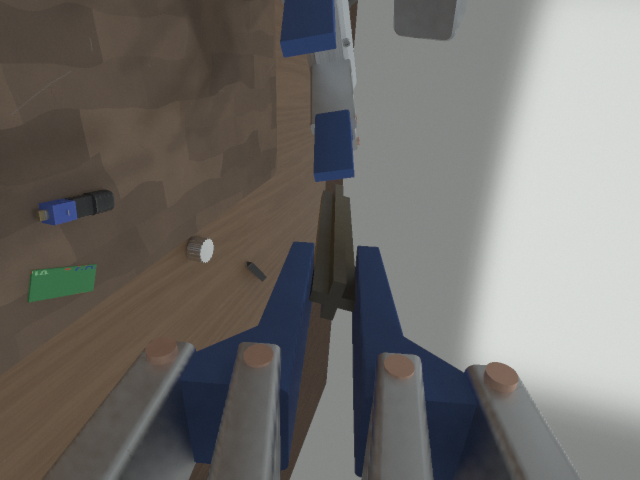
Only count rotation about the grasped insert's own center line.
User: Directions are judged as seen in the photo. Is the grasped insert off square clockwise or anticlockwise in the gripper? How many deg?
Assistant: clockwise, 14°
